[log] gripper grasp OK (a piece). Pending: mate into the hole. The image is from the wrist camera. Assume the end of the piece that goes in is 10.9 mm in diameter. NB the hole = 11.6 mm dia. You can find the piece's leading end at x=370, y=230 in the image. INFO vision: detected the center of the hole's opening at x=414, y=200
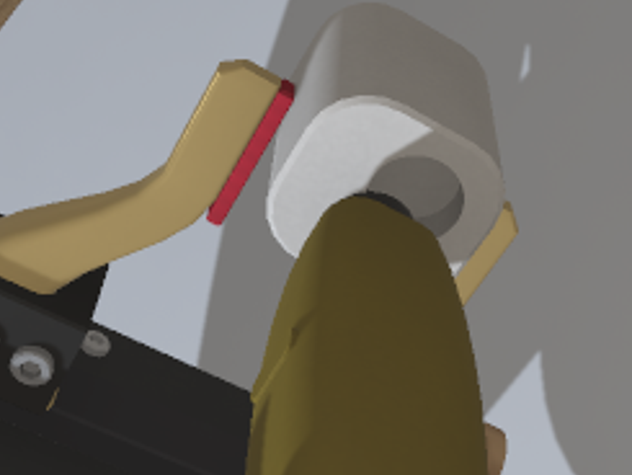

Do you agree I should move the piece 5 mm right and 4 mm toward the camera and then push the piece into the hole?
Yes. It's already straight, so go ahead.
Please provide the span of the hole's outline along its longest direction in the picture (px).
99 px
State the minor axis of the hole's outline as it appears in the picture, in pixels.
87 px
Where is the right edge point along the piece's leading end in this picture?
x=414, y=229
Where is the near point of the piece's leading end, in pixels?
x=369, y=191
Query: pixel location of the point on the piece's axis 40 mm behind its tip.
x=366, y=451
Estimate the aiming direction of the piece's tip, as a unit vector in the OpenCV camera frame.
[-0.01, -0.60, 0.80]
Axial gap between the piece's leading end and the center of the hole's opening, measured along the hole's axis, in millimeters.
0 mm
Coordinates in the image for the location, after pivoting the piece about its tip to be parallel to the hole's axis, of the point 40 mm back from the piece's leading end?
x=366, y=451
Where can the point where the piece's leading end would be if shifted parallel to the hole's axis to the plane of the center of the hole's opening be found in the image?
x=370, y=229
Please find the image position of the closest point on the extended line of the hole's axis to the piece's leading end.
x=414, y=201
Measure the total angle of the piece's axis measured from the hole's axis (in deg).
0°
